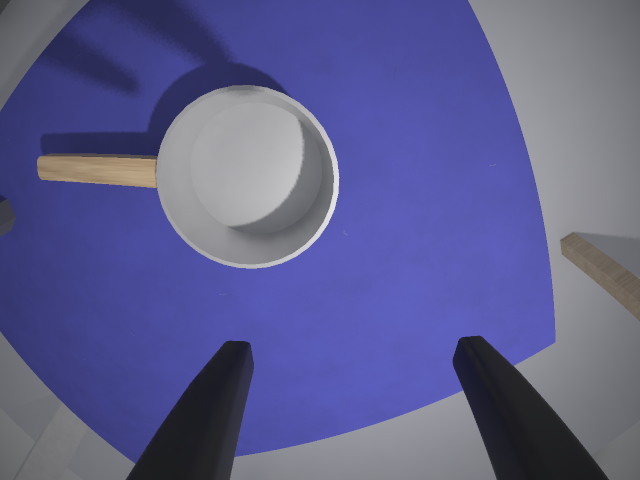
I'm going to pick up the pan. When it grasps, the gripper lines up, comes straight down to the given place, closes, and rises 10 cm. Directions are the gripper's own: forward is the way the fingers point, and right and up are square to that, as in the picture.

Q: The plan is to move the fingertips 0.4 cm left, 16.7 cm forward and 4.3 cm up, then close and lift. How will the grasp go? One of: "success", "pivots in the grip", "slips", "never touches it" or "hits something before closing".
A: pivots in the grip

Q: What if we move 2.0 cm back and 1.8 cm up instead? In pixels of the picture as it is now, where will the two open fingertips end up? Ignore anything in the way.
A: [227, 357] and [497, 349]

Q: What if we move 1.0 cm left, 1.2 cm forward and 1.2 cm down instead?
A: [236, 354] and [411, 354]

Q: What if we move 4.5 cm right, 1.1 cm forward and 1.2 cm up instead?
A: [402, 302] and [558, 292]

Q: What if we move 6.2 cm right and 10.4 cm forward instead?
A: [394, 228] and [487, 228]

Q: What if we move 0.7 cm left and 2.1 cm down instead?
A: [240, 397] and [421, 396]

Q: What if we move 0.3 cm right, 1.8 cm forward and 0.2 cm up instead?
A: [269, 315] and [448, 312]

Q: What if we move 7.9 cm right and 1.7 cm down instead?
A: [486, 379] and [601, 354]

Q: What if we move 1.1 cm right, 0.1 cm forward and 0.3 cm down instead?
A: [290, 361] and [483, 352]
